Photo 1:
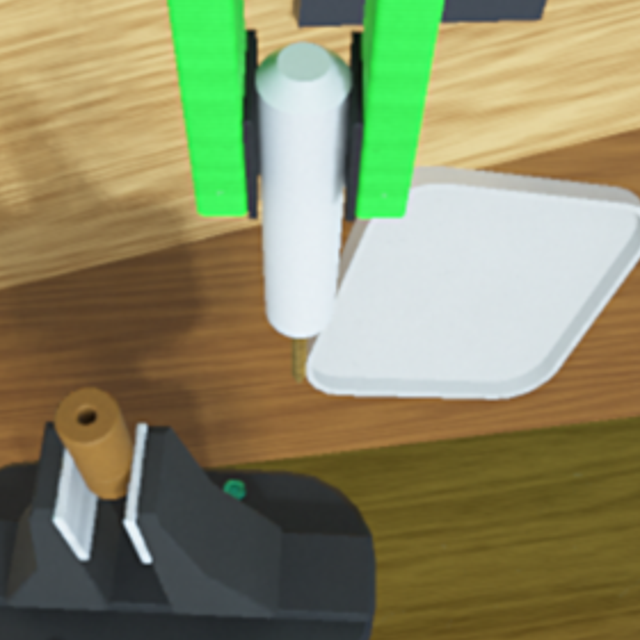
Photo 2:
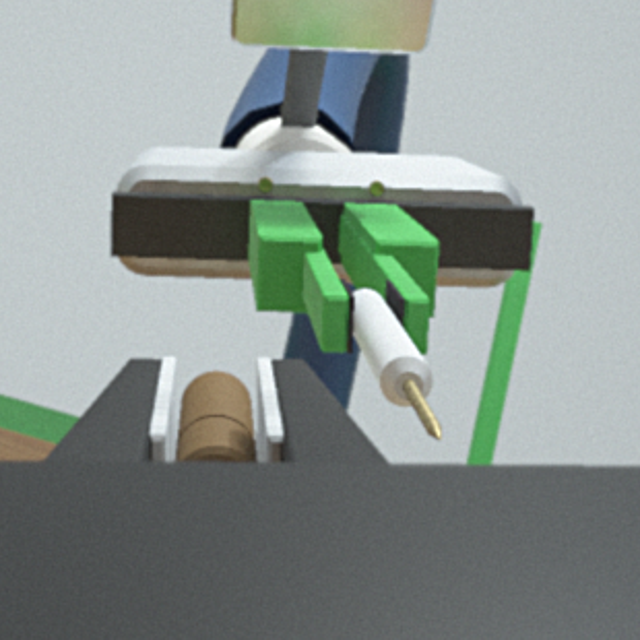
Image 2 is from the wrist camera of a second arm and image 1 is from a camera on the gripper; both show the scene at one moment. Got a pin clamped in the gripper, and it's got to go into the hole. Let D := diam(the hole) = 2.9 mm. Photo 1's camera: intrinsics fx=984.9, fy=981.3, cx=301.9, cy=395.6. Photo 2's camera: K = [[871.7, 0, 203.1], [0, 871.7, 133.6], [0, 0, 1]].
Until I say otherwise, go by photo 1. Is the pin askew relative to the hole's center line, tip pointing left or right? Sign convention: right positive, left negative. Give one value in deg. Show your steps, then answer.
Tip at [298, 382]
50 mm back along its center line: [302, 168]
If it were straight, that would be at [302, 168]
The difference has a component of 0.0 px left
At about 9.54 px/mm, that's 0.0 / 9.54 = 0.0 mm
Its rear end leans asin(0.0 / 50) = 0° that way
Answer: 0
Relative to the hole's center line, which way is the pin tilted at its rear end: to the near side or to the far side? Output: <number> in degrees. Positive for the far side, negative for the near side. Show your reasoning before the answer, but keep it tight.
Tip at [298, 382]
50 mm back along its center line: [302, 168]
If it were straight, that would be at [302, 168]
The difference has a component of 0.0 px to the far side
At about 7.83 px/mm, that's 0.0 / 7.83 = 0.0 mm
Its rear end leans asin(0.0 / 50) = 0° that way
Answer: 0
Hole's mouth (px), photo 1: [86, 415]
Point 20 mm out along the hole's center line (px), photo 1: [57, 351]
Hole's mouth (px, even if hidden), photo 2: [216, 404]
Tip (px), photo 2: [440, 439]
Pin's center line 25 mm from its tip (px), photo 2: [402, 374]
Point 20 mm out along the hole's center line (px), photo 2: [216, 354]
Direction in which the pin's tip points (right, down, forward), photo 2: [-0.02, 0.09, -1.00]
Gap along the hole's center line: 2.2 mm
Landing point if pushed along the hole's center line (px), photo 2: [444, 446]
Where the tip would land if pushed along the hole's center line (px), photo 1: [298, 389]
